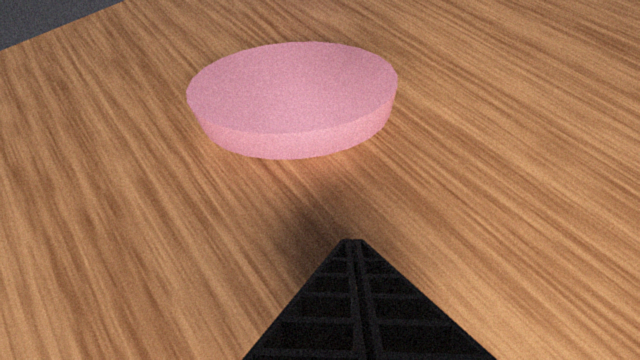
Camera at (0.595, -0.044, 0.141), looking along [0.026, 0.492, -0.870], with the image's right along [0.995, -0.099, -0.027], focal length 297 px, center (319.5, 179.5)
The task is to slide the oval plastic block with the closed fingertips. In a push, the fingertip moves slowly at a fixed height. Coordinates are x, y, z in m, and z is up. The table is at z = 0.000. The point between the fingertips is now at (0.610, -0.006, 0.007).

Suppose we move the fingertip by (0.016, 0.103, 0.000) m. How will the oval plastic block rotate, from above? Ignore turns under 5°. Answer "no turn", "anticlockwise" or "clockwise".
anticlockwise

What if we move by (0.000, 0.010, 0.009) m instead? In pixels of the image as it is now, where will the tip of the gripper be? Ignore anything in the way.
(349, 222)

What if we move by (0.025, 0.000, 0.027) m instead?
(421, 222)
